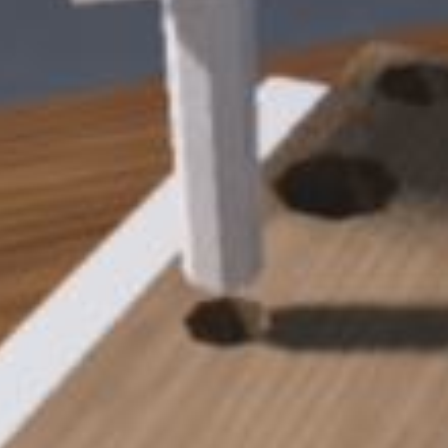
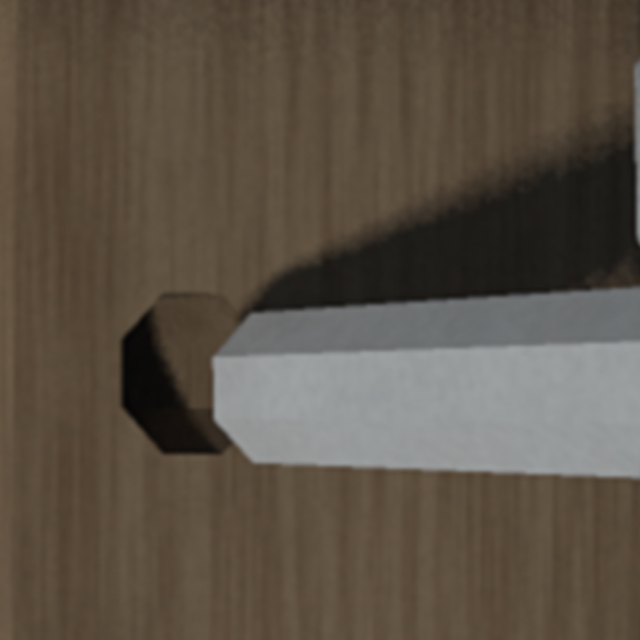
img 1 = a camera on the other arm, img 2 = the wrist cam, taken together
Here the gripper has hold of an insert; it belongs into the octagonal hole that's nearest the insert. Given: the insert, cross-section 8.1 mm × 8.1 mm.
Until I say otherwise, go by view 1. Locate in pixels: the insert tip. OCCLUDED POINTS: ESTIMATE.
(224, 273)
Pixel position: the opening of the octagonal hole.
(227, 321)
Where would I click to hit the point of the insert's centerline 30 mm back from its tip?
(209, 20)
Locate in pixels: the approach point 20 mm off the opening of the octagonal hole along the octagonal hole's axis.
(217, 167)
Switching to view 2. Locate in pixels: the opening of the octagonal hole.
(193, 373)
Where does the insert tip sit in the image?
(272, 387)
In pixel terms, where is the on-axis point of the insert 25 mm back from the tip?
(595, 383)
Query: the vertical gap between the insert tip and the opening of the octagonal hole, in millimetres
7.2 mm
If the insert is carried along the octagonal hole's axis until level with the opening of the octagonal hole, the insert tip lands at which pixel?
(200, 388)
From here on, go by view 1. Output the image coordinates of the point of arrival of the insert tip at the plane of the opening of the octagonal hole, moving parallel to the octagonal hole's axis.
(227, 326)
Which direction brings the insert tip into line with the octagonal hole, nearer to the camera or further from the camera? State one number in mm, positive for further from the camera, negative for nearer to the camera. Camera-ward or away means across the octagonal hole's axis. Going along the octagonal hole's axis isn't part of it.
1.0
